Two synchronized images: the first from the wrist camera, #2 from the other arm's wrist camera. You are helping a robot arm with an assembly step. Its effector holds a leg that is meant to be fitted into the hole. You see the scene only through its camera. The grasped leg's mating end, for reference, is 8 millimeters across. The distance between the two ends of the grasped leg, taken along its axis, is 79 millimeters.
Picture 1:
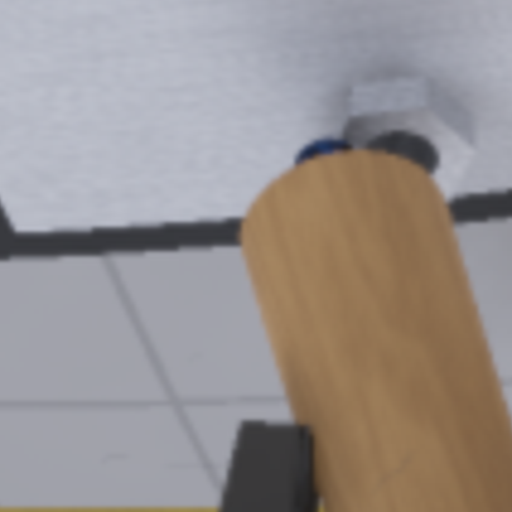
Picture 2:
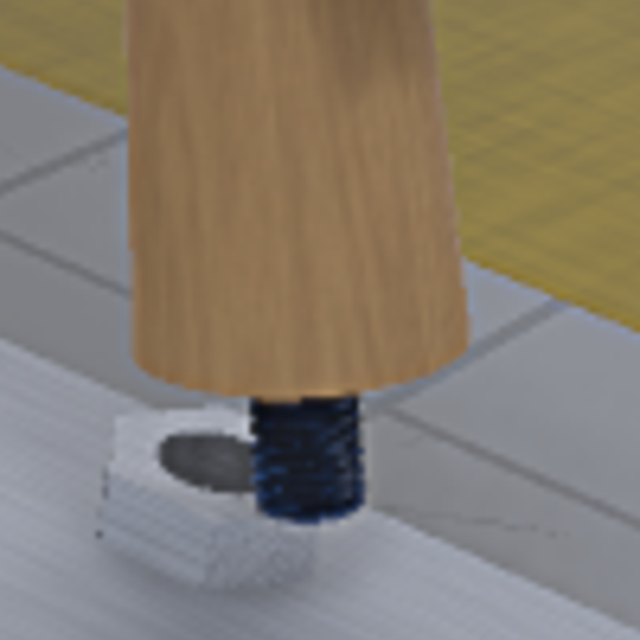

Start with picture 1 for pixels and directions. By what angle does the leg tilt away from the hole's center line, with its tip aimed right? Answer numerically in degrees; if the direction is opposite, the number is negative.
-14
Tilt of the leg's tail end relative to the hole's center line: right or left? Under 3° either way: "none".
Right
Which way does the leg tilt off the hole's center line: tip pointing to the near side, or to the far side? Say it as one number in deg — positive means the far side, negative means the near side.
5
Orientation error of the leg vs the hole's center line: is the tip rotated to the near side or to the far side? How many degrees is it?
5° to the far side
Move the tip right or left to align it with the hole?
Right
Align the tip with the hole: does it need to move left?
No
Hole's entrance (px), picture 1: (400, 159)
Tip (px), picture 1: (325, 162)
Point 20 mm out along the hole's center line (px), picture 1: (394, 286)
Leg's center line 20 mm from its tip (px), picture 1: (359, 280)
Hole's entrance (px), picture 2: (218, 462)
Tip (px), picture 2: (310, 504)
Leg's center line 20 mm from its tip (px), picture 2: (292, 233)
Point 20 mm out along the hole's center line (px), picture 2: (264, 214)
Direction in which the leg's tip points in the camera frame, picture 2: [0.11, 0.97, 0.22]
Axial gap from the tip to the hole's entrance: 1 mm
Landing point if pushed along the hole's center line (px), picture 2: (308, 518)
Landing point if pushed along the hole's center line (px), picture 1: (326, 156)
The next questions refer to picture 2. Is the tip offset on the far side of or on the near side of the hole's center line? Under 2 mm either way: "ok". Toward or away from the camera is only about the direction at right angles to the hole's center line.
Near side
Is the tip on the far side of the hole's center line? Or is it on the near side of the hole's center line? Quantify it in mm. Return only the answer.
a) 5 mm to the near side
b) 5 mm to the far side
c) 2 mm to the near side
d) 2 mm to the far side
a
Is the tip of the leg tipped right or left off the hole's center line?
Right
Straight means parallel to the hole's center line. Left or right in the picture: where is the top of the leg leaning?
Left
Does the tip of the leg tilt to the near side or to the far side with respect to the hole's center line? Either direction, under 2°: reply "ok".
Near side
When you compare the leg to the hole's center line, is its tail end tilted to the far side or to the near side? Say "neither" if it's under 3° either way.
Far side
